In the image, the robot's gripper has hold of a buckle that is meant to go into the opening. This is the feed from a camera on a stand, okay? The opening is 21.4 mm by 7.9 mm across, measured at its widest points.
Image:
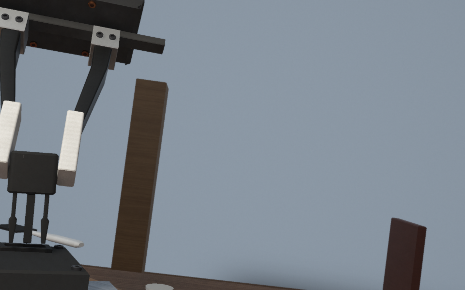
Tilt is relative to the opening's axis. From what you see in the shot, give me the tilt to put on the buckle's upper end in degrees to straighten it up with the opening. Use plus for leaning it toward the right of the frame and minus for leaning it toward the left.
3°

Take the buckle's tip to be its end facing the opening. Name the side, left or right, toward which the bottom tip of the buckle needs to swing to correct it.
left

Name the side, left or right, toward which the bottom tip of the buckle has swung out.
right
